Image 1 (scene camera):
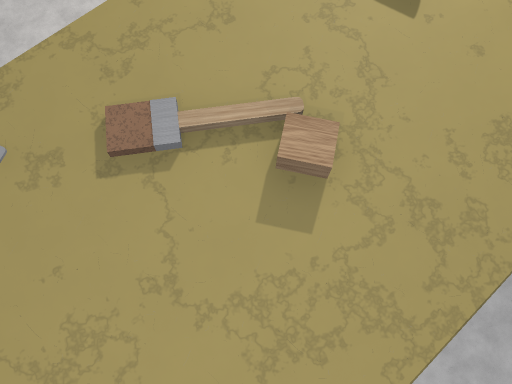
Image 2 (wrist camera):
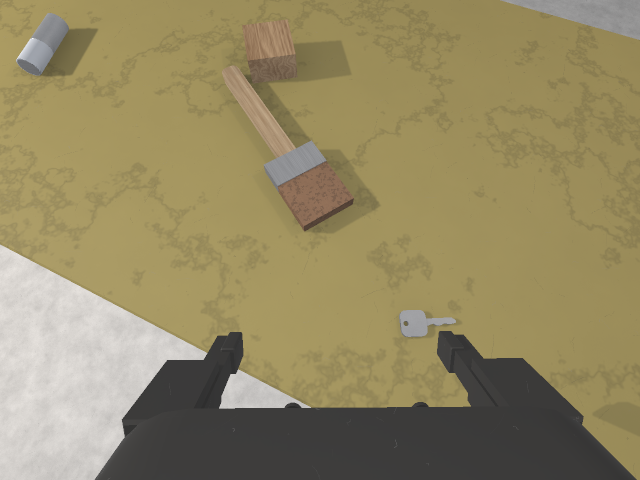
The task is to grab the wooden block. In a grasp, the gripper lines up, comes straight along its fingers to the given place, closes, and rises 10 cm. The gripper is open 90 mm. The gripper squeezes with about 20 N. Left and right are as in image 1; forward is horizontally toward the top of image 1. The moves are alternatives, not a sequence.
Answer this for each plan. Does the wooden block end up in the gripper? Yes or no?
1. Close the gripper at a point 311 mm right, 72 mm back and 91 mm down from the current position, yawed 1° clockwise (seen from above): Yes
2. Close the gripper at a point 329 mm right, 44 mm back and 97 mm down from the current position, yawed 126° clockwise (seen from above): No
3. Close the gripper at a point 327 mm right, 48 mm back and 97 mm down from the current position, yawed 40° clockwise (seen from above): No
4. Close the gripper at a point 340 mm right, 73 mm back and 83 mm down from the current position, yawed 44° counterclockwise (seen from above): No
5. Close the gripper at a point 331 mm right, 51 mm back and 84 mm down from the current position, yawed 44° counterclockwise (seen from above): No
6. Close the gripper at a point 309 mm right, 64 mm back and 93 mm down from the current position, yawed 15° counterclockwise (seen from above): Yes
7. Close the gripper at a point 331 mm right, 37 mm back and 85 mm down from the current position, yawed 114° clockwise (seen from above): No
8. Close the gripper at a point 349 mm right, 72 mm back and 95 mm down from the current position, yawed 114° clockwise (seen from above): No
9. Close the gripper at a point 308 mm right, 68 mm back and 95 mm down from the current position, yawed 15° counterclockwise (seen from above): Yes
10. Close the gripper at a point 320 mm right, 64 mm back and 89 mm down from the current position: Yes
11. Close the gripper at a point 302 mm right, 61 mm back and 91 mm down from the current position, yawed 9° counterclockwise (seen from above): Yes
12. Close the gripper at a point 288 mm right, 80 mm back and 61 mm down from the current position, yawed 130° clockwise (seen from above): No
